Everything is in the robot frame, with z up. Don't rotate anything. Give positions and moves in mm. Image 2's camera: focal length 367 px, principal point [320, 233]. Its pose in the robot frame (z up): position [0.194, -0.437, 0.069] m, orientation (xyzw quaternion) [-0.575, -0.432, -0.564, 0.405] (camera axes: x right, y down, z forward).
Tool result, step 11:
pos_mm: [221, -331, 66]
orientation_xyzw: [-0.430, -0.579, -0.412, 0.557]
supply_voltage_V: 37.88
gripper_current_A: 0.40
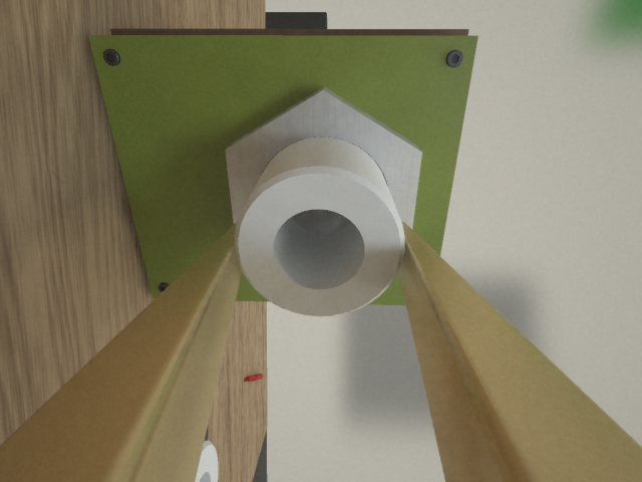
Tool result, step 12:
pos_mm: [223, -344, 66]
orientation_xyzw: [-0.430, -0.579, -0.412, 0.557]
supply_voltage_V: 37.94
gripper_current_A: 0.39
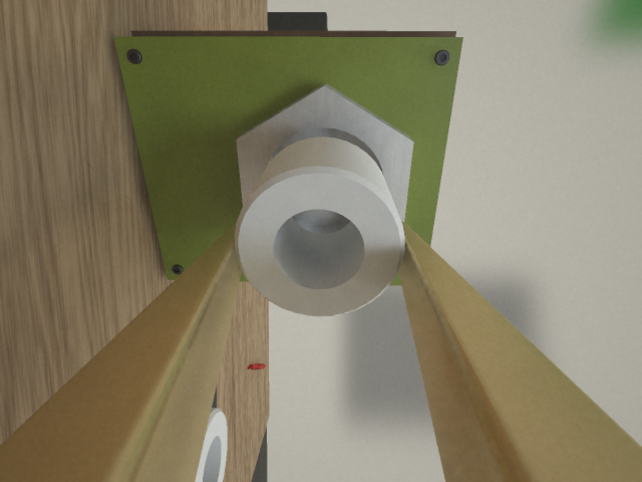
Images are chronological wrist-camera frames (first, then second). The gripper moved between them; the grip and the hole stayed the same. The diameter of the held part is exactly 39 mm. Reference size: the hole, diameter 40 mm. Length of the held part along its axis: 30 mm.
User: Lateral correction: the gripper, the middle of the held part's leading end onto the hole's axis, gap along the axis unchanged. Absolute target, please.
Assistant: [223, -344, 66]
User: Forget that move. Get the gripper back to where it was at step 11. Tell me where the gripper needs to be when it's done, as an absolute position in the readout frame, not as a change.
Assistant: [221, -331, 66]
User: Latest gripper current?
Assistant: 0.39 A
